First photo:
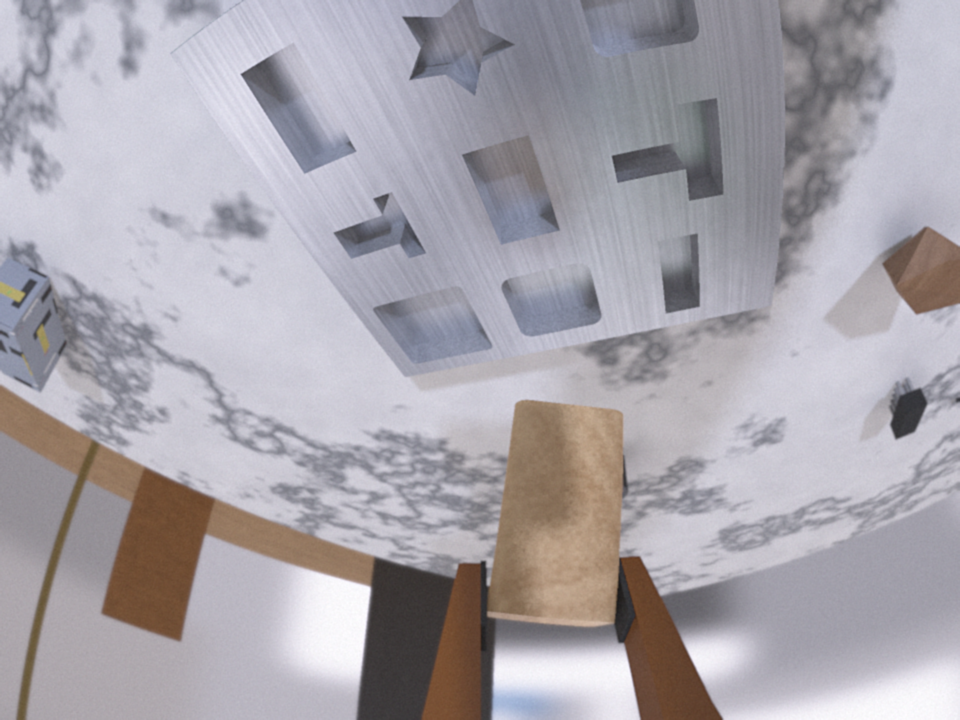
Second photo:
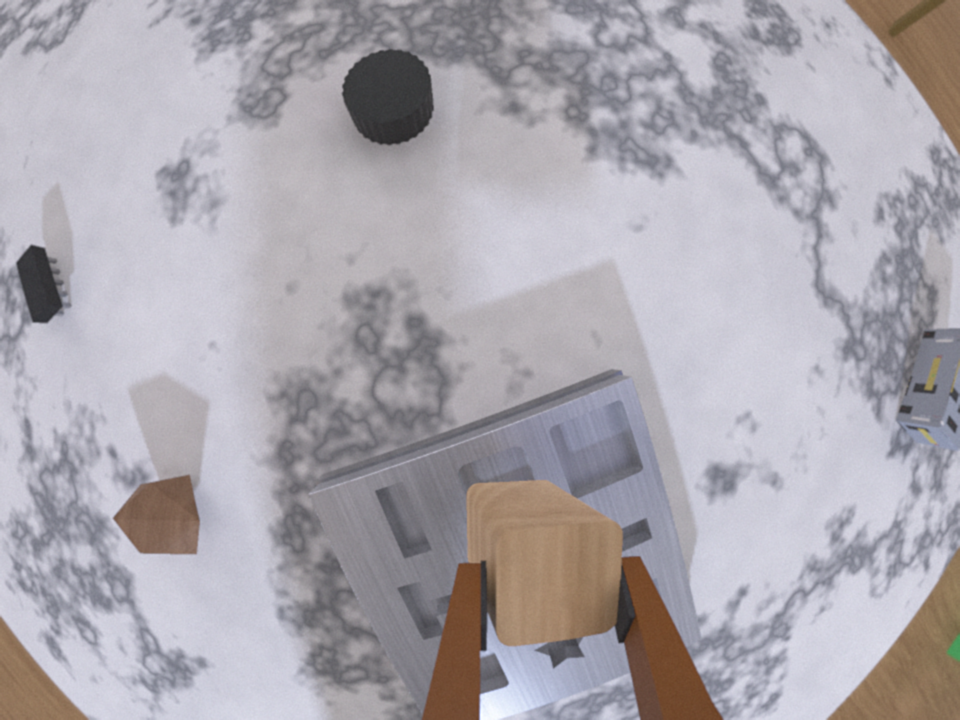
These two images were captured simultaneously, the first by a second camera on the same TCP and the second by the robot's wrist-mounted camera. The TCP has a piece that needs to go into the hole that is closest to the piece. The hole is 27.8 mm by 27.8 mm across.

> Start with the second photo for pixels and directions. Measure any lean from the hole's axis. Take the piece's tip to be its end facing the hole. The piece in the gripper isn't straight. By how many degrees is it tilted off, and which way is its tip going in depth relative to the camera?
3°, tip away from the camera
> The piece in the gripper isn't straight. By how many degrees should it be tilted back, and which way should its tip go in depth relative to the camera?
3°, tip toward the camera
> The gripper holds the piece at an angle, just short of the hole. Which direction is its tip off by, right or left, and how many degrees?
Left, 7 degrees
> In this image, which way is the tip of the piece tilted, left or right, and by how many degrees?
Left, 7 degrees
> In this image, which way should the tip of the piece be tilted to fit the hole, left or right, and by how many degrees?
Right, 7 degrees
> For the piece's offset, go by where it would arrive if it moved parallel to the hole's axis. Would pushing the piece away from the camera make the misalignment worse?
No
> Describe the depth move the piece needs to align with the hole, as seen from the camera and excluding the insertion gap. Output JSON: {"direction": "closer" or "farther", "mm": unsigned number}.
{"direction": "farther", "mm": 2}
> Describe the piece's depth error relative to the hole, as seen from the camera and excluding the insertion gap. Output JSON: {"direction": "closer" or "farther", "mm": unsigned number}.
{"direction": "closer", "mm": 2}
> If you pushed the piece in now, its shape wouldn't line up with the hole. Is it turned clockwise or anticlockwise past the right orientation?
It's turned clockwise past it.
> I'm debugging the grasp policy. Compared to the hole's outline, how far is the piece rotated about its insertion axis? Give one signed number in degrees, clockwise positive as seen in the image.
20°
